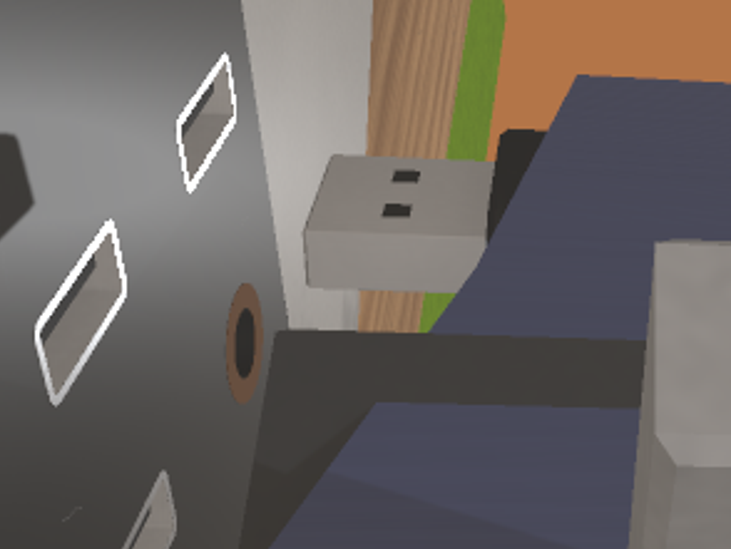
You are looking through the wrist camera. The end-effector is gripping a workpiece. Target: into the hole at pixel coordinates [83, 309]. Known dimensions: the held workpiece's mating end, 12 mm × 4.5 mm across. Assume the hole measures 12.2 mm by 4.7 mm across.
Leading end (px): (318, 218)
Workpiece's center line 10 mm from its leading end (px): (465, 224)
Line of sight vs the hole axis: 68.5°
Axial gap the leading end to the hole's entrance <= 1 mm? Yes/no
No
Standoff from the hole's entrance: 11.7 mm
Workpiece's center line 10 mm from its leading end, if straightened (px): (464, 224)
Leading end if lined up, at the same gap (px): (273, 315)
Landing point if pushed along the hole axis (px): (147, 212)
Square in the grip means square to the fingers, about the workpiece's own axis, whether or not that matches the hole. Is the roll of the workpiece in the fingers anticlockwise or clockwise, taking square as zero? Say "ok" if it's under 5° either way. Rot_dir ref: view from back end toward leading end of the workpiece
Clockwise
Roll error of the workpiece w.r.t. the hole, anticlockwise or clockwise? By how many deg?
2.0° clockwise
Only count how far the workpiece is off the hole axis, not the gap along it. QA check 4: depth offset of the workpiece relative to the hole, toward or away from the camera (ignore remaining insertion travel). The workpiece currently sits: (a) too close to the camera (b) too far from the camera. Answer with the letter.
b
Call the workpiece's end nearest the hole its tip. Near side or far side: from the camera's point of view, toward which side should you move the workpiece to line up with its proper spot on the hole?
Near side
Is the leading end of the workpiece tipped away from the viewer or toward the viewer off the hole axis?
Toward
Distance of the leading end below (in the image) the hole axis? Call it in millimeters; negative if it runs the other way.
-6.5
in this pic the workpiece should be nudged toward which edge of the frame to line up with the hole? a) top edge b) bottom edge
b
